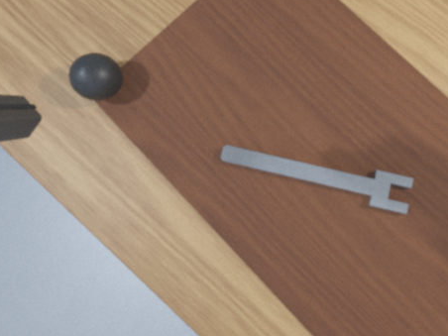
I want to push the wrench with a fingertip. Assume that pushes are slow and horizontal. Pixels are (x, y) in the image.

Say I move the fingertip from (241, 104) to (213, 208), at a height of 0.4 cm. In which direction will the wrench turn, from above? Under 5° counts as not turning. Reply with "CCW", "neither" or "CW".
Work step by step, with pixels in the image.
In the image, it goes mostly down.
The center of mass is at (323, 176).
The push's line passes left of the center of mass.
Pushing down, left of the center of mass, turns it counterclockwise.
Answer: CCW
